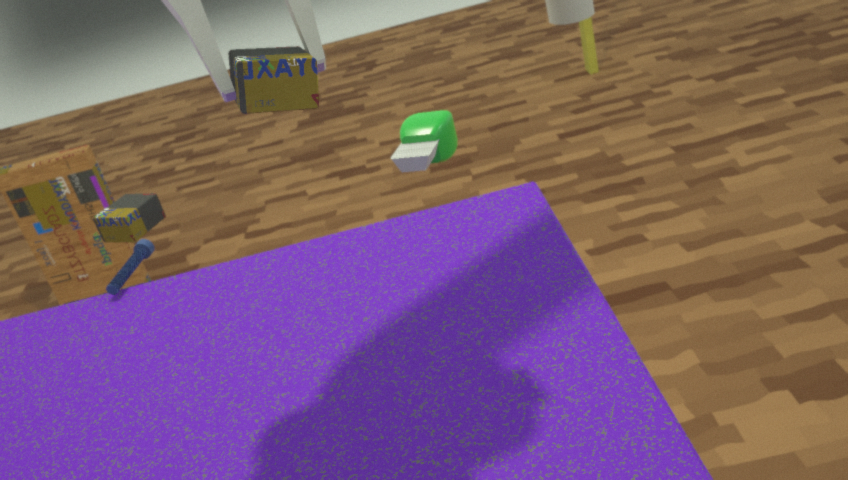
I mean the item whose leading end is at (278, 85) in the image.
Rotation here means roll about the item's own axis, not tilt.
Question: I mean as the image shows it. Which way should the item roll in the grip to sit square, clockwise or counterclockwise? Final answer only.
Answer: Counterclockwise
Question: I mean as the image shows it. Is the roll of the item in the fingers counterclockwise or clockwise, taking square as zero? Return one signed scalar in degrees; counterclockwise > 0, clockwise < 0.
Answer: -14
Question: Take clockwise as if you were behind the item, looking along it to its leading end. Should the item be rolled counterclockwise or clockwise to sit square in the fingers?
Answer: Clockwise
